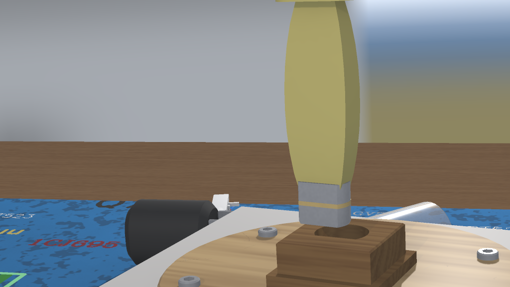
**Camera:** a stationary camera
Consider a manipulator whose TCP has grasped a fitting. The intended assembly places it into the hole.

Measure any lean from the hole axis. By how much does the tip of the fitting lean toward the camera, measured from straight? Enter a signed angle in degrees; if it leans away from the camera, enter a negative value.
2.4°
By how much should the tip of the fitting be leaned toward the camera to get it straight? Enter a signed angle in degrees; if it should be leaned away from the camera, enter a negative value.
-2.4°
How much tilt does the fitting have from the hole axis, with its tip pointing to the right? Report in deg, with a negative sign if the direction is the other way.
-1.1
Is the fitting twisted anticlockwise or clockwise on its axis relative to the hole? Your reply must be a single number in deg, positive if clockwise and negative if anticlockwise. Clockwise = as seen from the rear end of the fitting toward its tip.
+2.9
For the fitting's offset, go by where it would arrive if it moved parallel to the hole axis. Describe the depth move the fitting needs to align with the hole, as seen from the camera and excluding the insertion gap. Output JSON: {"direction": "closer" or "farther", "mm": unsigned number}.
{"direction": "farther", "mm": 10}
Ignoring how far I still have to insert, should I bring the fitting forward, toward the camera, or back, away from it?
I should bring it back.
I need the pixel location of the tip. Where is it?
[325, 222]
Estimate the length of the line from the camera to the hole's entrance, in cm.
23.3 cm
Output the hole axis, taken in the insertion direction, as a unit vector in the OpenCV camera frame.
[0.06, 0.98, 0.21]
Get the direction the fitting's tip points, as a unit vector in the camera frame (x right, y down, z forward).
[0.03, 0.98, 0.17]
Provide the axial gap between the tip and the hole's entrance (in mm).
6 mm
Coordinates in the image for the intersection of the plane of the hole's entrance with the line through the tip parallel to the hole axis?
[326, 246]
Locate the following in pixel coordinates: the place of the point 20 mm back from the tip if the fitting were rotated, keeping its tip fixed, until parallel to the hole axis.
[321, 134]
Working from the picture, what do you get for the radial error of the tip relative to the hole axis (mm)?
11 mm
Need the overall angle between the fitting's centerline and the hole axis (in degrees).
2.7°
